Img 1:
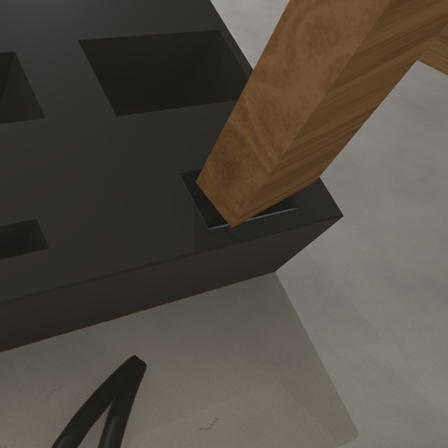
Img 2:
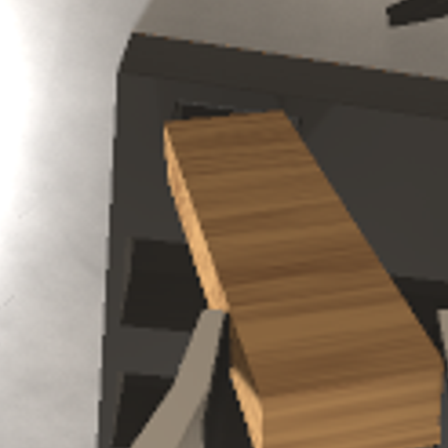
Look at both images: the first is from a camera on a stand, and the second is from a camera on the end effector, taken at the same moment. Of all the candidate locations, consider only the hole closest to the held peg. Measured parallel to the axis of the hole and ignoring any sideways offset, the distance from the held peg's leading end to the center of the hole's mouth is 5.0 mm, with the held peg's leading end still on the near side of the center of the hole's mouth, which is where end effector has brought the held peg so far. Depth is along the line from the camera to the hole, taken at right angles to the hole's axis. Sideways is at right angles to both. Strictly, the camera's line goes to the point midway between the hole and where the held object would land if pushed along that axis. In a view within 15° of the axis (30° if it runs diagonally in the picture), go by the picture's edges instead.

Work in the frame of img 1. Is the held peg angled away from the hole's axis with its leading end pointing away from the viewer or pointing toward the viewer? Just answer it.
away

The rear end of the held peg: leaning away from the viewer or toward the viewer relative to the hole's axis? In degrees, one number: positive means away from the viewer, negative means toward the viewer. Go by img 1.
-10

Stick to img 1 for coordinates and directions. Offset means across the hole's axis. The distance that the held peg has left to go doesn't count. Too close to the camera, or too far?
Too far.

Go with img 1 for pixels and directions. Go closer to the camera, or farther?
Closer.

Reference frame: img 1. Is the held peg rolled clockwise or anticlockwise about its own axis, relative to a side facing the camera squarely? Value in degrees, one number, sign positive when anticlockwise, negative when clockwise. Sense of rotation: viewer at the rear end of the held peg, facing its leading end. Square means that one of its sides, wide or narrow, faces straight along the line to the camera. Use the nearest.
-23

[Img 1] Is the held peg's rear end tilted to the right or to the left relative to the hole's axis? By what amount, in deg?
left, 6°

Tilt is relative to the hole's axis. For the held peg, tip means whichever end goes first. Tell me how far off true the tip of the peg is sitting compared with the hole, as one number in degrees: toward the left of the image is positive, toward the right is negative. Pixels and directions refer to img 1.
-6°

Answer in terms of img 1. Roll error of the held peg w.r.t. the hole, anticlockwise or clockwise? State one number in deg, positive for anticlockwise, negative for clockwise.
10

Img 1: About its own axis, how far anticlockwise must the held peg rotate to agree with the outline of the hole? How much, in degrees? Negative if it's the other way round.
-10

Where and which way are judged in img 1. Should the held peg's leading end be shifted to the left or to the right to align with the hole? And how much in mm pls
left, 2 mm

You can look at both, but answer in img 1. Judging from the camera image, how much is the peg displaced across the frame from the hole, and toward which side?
2 mm toward the right
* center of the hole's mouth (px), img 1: (240, 191)
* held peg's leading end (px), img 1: (256, 181)
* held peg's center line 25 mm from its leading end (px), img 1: (289, 132)
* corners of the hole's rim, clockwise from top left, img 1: (182, 175), (267, 158), (295, 206), (209, 226)
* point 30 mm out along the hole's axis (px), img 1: (295, 130)
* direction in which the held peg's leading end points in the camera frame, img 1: [-0.10, 0.40, 0.91]
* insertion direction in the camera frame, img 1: [-0.29, 0.44, 0.85]
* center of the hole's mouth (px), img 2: (235, 143)
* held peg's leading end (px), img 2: (225, 146)
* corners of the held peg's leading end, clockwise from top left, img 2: (163, 122), (282, 110), (284, 169), (168, 182)
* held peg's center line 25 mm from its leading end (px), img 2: (242, 182)
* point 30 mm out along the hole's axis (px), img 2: (235, 182)
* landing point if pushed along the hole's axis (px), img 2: (225, 140)
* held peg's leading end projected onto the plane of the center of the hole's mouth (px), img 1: (247, 190)

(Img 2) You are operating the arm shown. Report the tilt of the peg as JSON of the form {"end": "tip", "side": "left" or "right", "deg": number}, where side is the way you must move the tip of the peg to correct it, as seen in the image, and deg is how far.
{"end": "tip", "side": "right", "deg": 11}

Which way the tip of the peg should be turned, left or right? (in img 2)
It should be turned to the right.
